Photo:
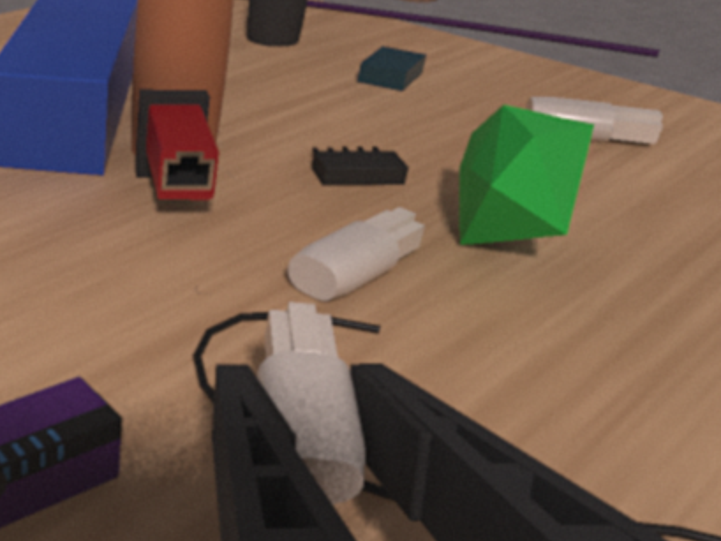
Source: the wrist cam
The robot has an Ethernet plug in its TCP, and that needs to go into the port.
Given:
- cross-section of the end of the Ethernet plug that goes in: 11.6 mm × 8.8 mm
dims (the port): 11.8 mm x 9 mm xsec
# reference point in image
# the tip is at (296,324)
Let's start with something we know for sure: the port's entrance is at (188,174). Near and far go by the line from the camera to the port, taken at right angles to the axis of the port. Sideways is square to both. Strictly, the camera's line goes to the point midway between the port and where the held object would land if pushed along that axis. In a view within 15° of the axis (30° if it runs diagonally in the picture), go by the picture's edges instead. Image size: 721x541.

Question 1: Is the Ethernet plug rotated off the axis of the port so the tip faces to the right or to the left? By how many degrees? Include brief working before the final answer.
Tip at (296,324)
30 mm back along its center line: (310,432)
If it were straight, that would be at (339,424)
The difference has a component of 29.7 px to the left
At about 6.03 px/mm, that's 29.7 / 6.03 = 4.9 mm
Its back end leans asin(4.9 / 30) = 9° that way, so its tip points to the right
So: 9° right
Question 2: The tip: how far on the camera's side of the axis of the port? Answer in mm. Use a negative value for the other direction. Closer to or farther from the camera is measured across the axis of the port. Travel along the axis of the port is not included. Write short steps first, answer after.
Tip at (296,324), port at (188,174)
Gap along the axis ≈ 82.7 mm
Pushed straight in, it lands at (224,154)
Its miss has a component of 5.4 px nearer to the camera
Scale that way ≈ 3.29 px/mm
Offset = 5.4 / 3.29 = 1.6 mm
So: +1.6
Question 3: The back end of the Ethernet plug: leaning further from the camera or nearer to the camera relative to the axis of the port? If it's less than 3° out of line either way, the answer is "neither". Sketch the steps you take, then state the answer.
If it were straight, the Ethernet plug would be seen about 38° from end-on
It's seen about 38° from end-on
Its back end leans 38 - 38 = 0°
So: neither
